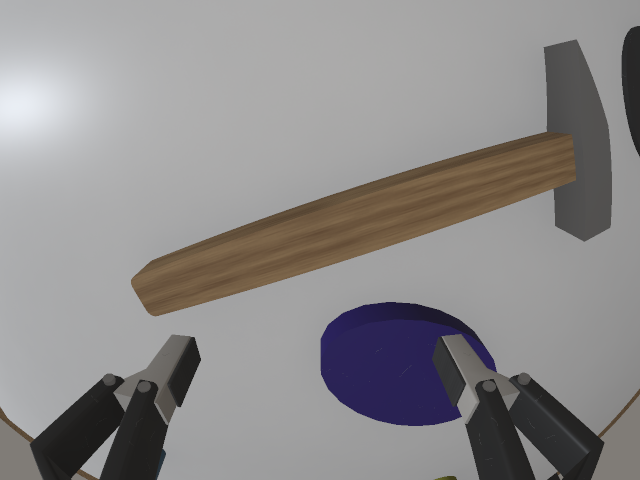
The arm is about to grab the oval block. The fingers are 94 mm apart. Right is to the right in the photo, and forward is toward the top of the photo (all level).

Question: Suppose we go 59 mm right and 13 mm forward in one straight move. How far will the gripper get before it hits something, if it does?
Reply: All the way
